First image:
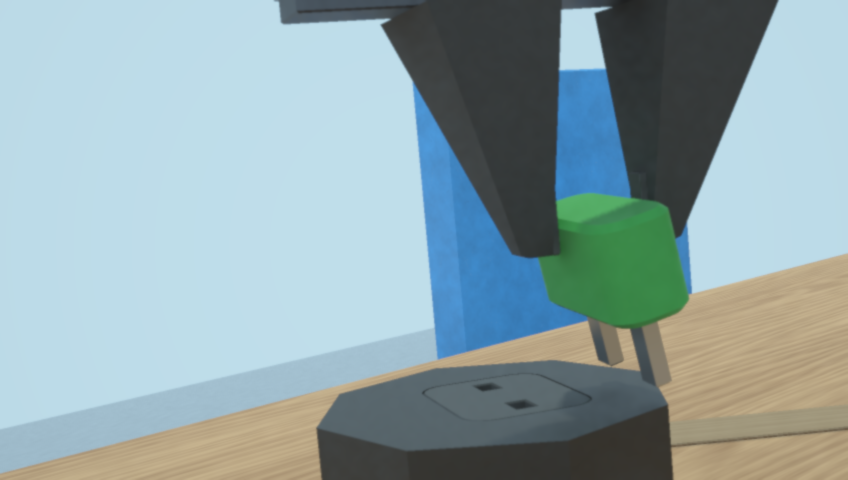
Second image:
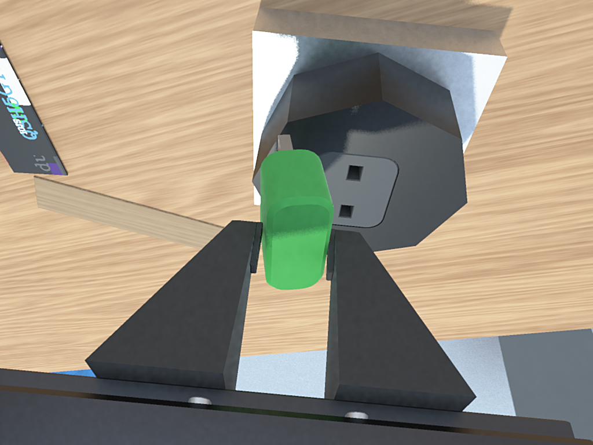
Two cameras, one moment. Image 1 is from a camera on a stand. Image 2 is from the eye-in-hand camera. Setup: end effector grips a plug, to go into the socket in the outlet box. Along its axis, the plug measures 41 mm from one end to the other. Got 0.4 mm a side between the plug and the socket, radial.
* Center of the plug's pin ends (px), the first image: (633, 371)
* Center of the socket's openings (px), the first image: (503, 395)
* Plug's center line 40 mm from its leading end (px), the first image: (593, 211)
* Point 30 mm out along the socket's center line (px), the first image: (493, 273)
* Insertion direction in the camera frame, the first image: [0.09, 0.99, 0.09]
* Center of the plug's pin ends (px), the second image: (282, 165)
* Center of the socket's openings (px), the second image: (350, 193)
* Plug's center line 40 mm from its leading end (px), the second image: (297, 249)
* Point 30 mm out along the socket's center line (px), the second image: (350, 253)
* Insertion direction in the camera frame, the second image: [0.07, -0.76, 0.65]
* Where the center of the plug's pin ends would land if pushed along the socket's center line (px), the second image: (283, 157)
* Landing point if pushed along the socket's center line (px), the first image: (634, 389)
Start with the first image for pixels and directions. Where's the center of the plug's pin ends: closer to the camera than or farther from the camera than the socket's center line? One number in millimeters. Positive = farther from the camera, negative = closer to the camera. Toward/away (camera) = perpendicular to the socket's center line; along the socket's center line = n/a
-2.7
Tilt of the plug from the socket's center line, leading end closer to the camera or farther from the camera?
Farther
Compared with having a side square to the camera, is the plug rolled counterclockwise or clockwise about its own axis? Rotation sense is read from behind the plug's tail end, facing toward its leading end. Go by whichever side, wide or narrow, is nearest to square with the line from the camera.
Counterclockwise
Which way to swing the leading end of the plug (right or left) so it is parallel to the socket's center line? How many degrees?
Left, 9.8°
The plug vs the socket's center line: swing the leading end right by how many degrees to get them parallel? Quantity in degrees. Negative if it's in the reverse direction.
-9.8
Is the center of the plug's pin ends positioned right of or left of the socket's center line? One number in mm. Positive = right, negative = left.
31.4
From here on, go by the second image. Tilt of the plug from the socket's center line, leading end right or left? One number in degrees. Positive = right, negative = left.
-12.2
